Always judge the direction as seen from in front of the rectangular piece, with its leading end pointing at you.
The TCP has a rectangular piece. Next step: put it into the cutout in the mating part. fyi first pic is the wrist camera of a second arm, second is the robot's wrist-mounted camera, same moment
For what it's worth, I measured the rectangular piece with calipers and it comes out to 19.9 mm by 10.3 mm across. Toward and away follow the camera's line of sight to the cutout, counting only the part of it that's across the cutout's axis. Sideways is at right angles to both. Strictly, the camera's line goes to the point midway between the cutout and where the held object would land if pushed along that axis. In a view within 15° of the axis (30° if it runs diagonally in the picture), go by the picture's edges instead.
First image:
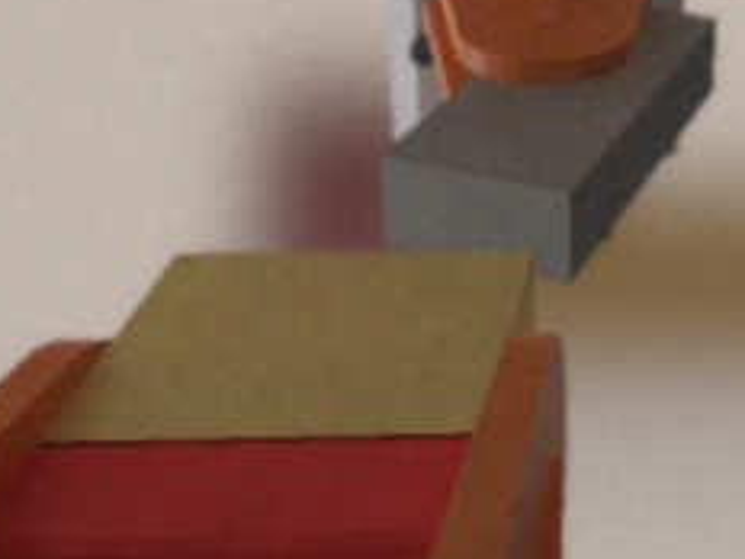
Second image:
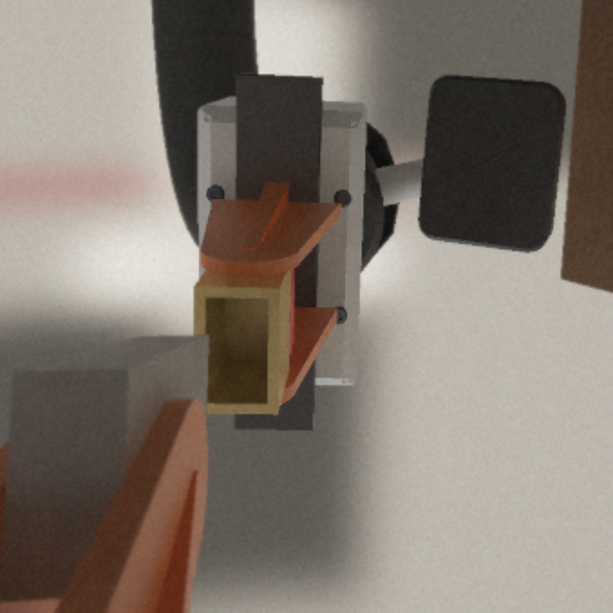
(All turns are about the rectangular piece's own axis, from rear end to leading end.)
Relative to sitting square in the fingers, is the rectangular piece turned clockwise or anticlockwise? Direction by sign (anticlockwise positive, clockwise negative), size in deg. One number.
0

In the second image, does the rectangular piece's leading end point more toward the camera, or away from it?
away
